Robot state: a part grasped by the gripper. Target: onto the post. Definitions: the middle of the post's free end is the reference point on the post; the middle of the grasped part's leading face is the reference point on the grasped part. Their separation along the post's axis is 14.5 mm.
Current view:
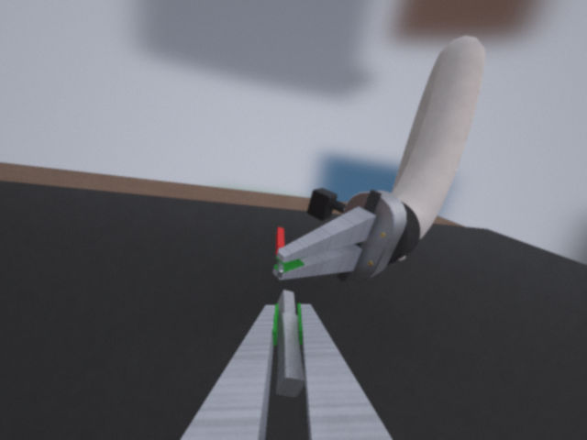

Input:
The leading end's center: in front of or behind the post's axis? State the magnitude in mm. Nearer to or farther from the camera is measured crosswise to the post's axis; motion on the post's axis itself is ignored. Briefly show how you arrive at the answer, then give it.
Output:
Leading end at (285, 296), post at (280, 274)
Gap along the axis ≈ 14.5 mm
Pushed straight on, it lands at (285, 282)
Its miss has a component of 7.4 px away from the viewer
Scale that way ≈ 1.12 px/mm
Offset = 7.4 / 1.12 = 6.6 mm
Answer: Behind, 6.6 mm
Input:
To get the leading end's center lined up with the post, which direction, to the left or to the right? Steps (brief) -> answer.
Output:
Leading end at (285, 296), post at (280, 274)
Gap along the axis ≈ 14.5 mm
Pushed straight on, it lands at (285, 282)
Its miss has a component of 4.6 px to the right
Scale that way ≈ 1.41 px/mm
Offset = 4.6 / 1.41 = 3.3 mm
Answer: Left
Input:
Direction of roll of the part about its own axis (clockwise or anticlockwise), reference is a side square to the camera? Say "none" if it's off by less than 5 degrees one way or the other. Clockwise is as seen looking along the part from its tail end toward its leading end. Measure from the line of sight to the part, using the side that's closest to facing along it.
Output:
Clockwise
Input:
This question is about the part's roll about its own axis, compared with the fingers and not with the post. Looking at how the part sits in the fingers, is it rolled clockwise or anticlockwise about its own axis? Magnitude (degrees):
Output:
Clockwise, 23 degrees
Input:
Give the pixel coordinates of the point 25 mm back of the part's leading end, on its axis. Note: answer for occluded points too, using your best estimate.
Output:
(287, 328)
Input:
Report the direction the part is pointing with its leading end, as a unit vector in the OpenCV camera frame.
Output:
[-0.07, -0.43, 0.90]
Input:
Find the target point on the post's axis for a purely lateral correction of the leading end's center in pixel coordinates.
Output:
(280, 289)
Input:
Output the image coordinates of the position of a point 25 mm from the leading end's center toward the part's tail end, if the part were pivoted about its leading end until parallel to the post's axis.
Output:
(287, 328)
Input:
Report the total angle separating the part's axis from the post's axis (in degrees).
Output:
1 degree
